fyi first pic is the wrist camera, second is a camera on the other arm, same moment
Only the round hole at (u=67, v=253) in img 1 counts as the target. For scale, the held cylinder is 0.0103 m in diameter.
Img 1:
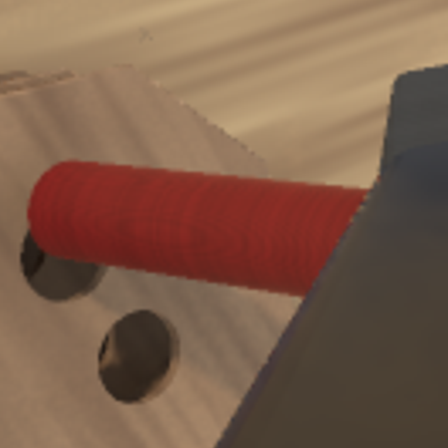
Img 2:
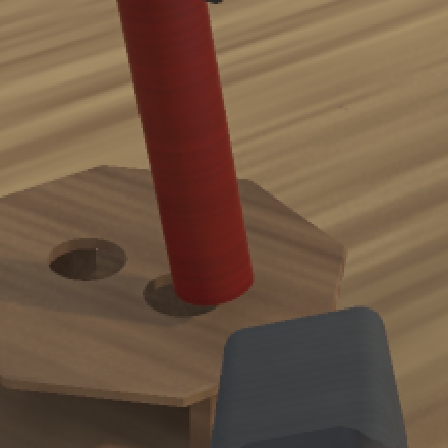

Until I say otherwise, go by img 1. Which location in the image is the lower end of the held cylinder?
(69, 209)
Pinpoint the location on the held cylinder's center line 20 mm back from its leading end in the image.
(203, 226)
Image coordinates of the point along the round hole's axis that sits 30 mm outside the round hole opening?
(231, 276)
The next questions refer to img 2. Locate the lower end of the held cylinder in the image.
(214, 282)
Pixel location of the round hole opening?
(183, 293)
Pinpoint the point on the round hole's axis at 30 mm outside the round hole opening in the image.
(184, 88)
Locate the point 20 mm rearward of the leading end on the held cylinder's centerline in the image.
(189, 147)
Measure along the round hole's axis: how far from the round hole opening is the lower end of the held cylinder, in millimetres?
4.4 mm
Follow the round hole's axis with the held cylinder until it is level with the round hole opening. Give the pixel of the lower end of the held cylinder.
(213, 311)
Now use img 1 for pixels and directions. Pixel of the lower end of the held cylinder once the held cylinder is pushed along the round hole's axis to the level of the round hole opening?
(48, 207)
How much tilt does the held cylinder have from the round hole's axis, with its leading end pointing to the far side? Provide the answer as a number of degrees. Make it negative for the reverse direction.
-9
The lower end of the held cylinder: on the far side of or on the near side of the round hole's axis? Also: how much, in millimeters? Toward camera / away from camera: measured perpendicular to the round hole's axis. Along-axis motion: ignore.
near side, 3.0 mm
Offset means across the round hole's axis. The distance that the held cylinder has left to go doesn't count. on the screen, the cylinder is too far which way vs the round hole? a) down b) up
b
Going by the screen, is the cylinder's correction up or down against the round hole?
The correction is down on the screen.
